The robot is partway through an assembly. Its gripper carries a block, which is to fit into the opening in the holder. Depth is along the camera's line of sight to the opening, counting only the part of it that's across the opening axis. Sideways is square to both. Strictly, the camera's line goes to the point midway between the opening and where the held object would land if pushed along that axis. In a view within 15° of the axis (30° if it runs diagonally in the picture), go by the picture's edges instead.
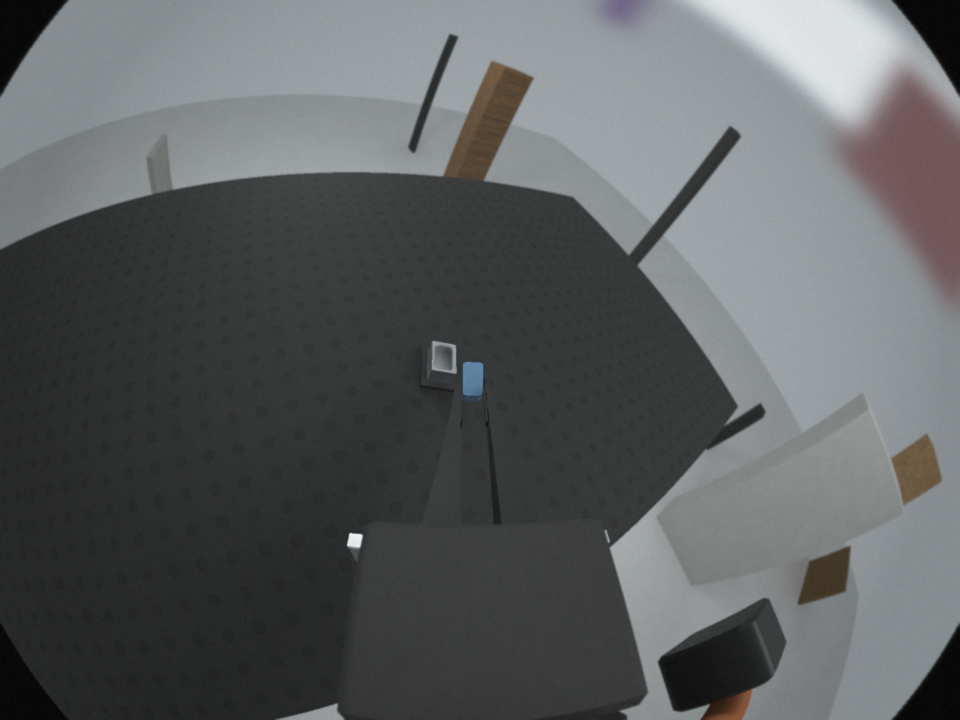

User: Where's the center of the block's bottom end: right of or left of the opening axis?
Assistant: Right
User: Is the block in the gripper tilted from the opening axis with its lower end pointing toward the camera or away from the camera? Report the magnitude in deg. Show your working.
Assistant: If it were straight, the block would be seen about 37° from end-on
It's seen about 11° from end-on
Its tail end leans 37 - 11 = 26° toward the camera, so its lower end points away from the camera
Answer: Away, 26°
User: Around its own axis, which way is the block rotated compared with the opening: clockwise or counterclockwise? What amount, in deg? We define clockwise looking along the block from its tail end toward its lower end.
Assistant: Counterclockwise, 1°
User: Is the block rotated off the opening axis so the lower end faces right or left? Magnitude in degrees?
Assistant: Right, 7°
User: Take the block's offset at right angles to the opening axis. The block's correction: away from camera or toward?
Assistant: Away from the camera.
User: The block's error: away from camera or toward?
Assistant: Toward the camera.
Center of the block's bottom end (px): (471,385)
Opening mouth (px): (444,356)
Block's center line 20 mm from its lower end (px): (472,379)
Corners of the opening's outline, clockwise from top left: (435,344), (452,347), (453,370), (435,367)
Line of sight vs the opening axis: 39°
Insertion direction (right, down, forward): [-0.37, 0.55, 0.75]
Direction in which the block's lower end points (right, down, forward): [-0.07, 0.26, 0.96]
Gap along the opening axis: 25.7 mm
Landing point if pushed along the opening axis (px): (457,404)
